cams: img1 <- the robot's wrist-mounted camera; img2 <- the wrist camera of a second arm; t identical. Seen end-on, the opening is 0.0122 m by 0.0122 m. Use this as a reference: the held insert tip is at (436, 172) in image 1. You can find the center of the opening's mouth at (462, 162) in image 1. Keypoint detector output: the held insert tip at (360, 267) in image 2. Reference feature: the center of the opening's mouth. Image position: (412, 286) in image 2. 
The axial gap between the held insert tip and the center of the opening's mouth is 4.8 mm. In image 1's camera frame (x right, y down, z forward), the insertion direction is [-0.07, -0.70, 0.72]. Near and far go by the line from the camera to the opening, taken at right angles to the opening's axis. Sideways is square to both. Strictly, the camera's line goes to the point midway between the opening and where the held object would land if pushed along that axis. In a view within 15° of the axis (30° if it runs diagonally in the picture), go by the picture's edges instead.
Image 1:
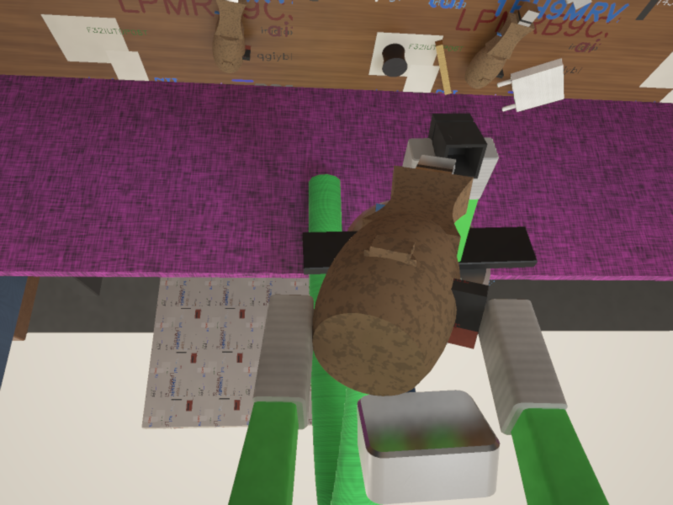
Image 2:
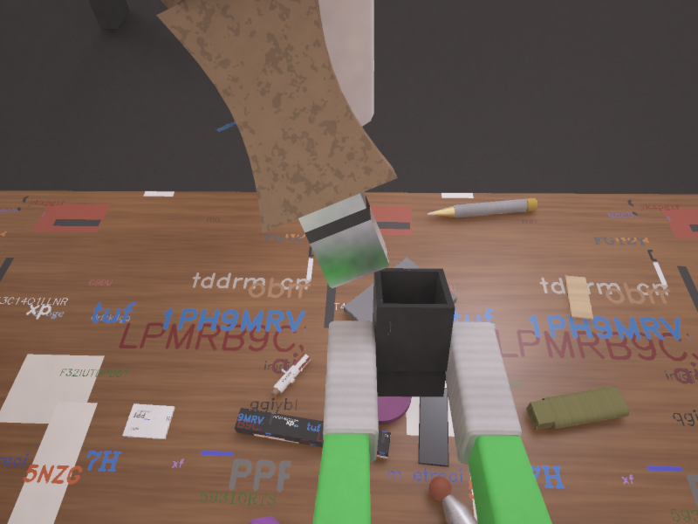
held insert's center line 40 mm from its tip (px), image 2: (272, 62)
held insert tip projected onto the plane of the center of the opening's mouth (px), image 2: (359, 288)
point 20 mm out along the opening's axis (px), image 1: (478, 196)
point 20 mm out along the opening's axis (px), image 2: (419, 192)

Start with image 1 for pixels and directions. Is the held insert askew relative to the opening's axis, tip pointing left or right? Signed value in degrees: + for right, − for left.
+15

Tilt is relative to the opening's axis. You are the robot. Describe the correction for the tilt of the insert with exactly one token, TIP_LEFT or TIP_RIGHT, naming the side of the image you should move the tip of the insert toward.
TIP_LEFT
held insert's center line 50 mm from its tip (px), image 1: (409, 243)
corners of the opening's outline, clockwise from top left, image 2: (380, 271), (438, 271), (447, 304), (383, 303)

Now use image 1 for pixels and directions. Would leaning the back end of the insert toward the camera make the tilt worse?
Yes

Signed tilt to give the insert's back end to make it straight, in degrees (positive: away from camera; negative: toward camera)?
+20°
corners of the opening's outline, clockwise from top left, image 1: (449, 147), (483, 147), (475, 176), (442, 176)
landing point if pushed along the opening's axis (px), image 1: (433, 164)

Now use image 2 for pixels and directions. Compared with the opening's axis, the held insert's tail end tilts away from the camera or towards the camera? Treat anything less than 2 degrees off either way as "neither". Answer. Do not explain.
away

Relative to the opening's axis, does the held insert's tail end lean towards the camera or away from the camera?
away

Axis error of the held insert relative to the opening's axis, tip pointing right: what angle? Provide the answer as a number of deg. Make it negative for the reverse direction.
+24

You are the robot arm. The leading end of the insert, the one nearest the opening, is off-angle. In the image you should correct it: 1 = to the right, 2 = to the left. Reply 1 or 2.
2
